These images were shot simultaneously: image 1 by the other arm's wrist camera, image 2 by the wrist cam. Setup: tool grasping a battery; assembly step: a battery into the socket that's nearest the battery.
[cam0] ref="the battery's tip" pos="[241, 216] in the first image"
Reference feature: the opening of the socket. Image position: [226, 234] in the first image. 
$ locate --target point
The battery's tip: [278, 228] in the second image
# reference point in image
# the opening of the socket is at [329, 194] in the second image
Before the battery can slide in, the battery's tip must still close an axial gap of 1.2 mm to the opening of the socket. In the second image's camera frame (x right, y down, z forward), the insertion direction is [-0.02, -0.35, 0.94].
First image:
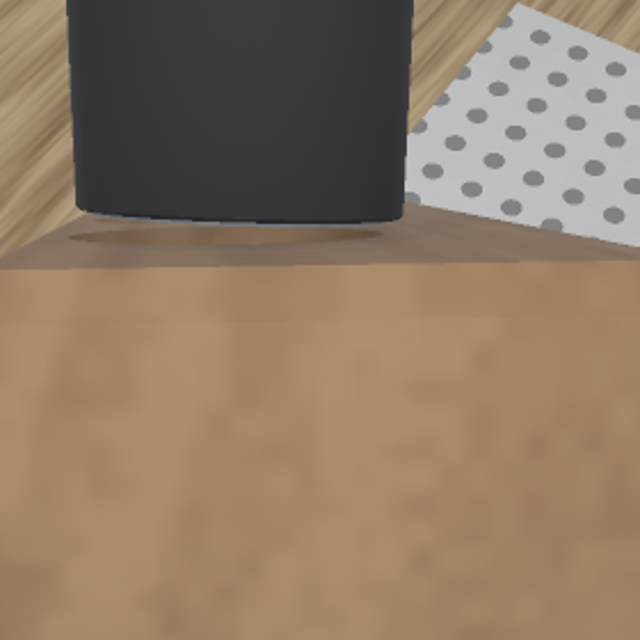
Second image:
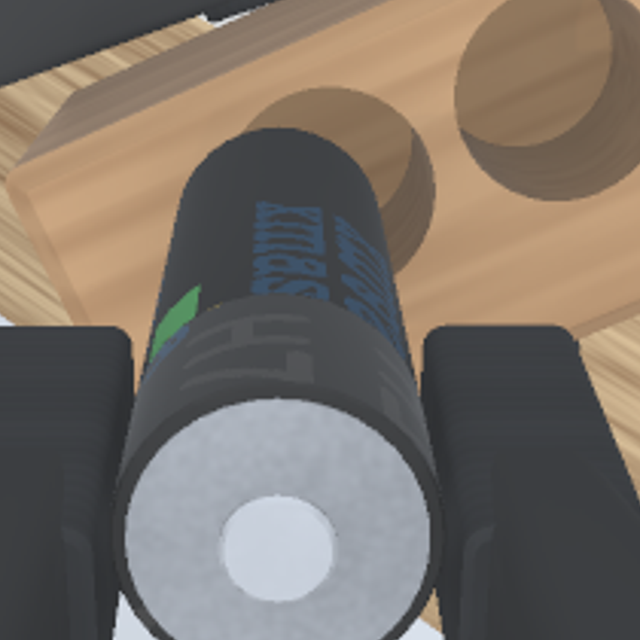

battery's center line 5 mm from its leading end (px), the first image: [241, 119]
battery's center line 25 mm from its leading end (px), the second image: [278, 314]
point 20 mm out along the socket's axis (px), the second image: [336, 246]
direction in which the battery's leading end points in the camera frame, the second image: [-0.02, -0.39, 0.92]
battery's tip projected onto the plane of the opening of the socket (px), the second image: [278, 225]
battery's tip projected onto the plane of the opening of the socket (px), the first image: [242, 239]
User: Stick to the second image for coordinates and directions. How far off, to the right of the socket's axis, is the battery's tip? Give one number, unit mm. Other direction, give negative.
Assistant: -4.5
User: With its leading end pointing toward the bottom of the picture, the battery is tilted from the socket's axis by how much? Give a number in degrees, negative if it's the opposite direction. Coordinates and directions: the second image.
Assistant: -2
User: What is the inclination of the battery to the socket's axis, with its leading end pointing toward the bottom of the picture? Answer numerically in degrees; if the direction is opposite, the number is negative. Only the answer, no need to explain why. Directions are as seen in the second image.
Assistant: -2
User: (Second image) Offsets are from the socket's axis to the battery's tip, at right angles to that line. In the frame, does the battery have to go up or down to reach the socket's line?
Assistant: It has to go up in the frame.
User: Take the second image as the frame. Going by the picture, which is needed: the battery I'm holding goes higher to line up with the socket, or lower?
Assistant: higher
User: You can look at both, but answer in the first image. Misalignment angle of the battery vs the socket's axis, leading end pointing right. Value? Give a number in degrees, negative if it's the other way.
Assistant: -2
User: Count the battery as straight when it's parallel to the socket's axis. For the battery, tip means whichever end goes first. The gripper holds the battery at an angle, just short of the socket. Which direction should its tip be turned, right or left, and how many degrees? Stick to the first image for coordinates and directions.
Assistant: Right, 2 degrees
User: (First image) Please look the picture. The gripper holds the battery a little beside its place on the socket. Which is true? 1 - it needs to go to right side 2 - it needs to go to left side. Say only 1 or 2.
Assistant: 2
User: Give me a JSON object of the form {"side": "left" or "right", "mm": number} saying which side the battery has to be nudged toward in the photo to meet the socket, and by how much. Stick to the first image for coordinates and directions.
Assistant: {"side": "left", "mm": 0.9}
